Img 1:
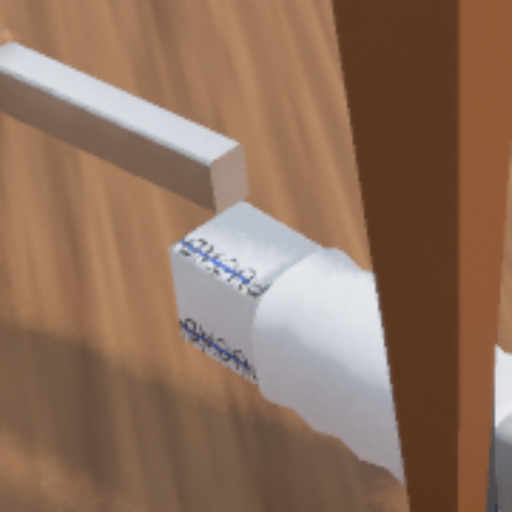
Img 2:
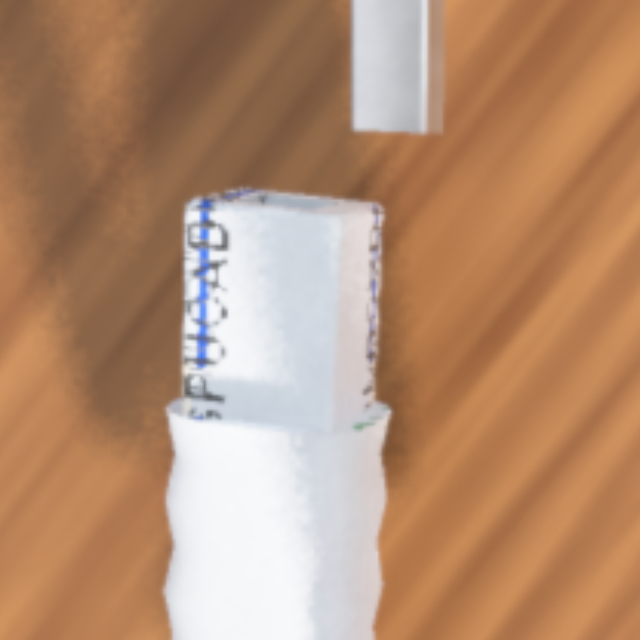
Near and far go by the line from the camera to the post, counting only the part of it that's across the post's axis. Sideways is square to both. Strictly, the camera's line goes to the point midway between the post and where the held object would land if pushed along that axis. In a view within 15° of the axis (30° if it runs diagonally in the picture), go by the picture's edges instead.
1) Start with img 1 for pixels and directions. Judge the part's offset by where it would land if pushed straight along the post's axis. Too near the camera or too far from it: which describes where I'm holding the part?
Too near the camera.

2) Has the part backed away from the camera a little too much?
No

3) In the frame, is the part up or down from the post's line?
It's down from the line in the frame.

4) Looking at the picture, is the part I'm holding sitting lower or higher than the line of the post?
lower

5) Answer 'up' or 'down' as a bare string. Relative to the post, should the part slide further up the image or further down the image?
up

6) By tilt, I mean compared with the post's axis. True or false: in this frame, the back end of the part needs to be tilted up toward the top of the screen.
True

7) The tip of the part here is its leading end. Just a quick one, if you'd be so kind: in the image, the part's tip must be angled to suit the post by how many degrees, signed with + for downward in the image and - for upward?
+4°
